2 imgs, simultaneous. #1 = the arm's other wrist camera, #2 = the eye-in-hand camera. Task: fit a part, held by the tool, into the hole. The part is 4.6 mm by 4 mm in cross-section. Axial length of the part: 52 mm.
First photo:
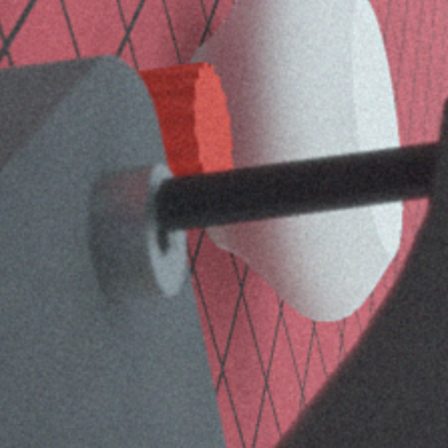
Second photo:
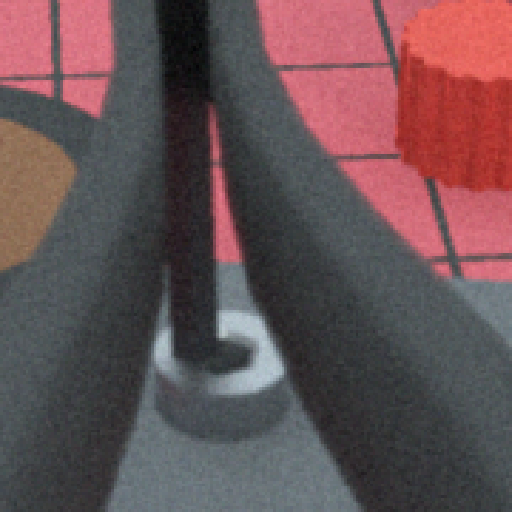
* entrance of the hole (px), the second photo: (223, 352)
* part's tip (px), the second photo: (194, 350)
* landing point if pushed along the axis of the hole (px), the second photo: (194, 352)
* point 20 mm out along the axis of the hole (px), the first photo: (399, 198)
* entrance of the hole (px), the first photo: (166, 229)

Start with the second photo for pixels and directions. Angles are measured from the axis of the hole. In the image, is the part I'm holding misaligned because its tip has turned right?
Yes

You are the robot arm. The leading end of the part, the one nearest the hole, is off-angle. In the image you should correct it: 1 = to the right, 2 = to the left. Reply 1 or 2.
2
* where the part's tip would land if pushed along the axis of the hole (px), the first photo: (160, 206)
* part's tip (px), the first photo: (163, 205)

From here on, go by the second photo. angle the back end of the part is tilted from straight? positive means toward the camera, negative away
+3°

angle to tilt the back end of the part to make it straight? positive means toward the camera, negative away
-3°

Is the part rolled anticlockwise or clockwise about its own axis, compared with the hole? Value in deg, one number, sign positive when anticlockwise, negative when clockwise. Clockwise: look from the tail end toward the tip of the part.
11

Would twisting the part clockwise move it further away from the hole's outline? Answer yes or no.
No
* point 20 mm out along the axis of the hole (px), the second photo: (224, 143)
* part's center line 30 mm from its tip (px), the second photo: (181, 37)
